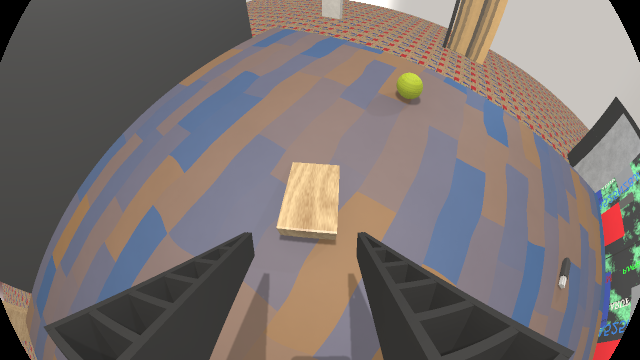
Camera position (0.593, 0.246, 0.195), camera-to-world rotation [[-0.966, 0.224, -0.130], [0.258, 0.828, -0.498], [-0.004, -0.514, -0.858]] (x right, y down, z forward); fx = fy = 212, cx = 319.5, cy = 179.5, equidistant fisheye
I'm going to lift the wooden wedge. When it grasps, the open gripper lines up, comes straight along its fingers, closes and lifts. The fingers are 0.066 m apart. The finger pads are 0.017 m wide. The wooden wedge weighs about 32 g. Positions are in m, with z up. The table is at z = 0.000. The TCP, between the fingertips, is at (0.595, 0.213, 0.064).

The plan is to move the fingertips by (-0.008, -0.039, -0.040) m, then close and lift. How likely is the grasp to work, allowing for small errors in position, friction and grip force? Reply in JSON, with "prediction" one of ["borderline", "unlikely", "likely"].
{"prediction": "borderline"}
